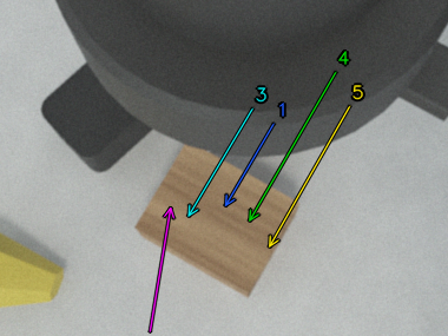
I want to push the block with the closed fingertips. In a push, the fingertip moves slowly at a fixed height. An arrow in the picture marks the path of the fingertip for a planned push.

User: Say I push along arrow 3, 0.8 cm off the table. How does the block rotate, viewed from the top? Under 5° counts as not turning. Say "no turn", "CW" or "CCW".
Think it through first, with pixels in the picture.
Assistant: The push goes from [252, 108] to [188, 215].
In the picture, it goes mostly down.
The center of mass is at [218, 220].
The push's line passes left of the center of mass.
Pushing down, left of the center of mass, turns it counterclockwise.
Answer: CCW
